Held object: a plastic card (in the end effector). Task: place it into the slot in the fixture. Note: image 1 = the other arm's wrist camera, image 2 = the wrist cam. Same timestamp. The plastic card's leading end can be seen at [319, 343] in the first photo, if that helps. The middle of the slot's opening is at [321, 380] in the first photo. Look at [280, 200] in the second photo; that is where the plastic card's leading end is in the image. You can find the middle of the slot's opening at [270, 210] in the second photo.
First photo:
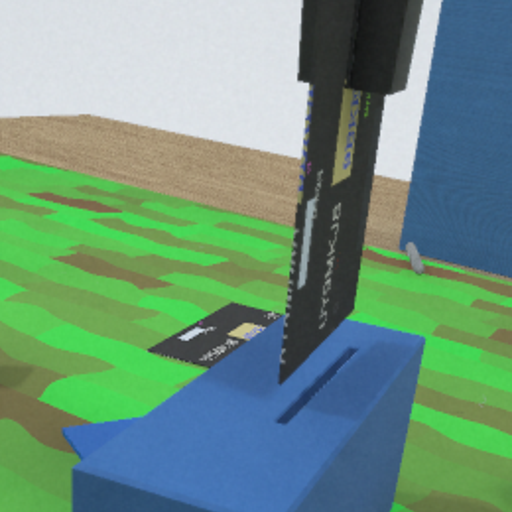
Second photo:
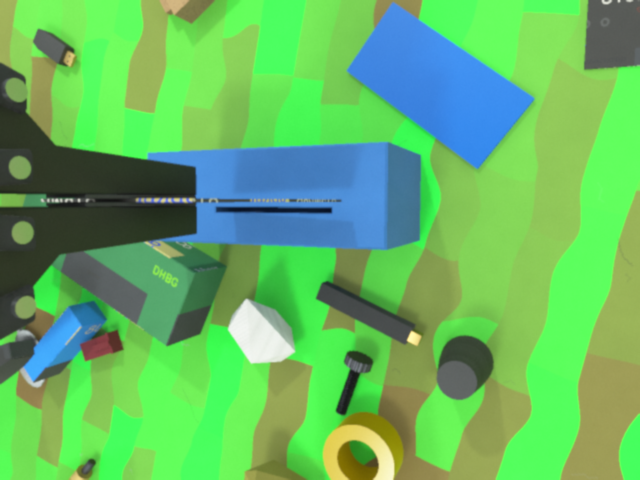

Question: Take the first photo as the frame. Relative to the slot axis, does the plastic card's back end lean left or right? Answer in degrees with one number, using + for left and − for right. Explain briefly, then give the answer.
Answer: Tip at [319, 343]
50 mm back along its center line: [347, 132]
If it were straight, that would be at [349, 130]
The difference has a component of 1.8 px left
At about 4.56 px/mm, that's 1.8 / 4.56 = 0.4 mm
Its back end leans asin(0.4 / 50) = 0° that way
So: 0
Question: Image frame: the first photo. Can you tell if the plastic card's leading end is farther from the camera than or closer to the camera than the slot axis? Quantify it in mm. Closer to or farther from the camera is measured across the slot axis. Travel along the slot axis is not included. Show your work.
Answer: The first photo: tip at [319, 343], slot at [321, 380]
The second photo: tip at [280, 200], slot at [270, 210]
Let g be the gap along the axis, d the offset away from the first photo's camera, and s the offset to the right in the first photo
s ≈ -1.6 mm
In the first photo it looks 8.9 mm out along the axis: 0.93 g + 0.38 d = 8.9
In the second photo it looks -4.1 mm out along the axis: 0.48 g - 0.85 d - 0.22 s = -4.1
Solving: g = 6.0 mm, d = 8.6 mm
So: 8.6 mm farther
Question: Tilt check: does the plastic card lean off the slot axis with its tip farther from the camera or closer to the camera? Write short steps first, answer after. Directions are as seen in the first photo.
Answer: If it were straight, the plastic card would be seen about 70° from end-on
It's seen about 67° from end-on
Its back end leans 70 - 67 = 3° closer to the camera, so its tip points farther from the camera
So: Farther
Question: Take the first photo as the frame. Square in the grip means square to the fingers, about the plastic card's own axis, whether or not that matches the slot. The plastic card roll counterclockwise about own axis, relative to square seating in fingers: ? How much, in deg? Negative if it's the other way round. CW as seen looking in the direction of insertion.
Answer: 0
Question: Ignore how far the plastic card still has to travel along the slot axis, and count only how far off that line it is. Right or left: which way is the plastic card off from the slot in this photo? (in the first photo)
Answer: It's off to the left.
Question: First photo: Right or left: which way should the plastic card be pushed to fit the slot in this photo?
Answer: It should be pushed to the right.
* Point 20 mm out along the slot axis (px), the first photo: [332, 300]
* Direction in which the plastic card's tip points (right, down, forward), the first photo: [-0.09, 0.86, 0.51]
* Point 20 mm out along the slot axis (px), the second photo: [245, 210]
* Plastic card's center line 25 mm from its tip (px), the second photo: [245, 200]
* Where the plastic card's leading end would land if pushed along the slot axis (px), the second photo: [287, 200]
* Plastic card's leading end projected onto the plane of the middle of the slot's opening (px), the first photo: [316, 366]
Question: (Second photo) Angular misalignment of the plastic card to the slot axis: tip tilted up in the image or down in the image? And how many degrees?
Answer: 0°
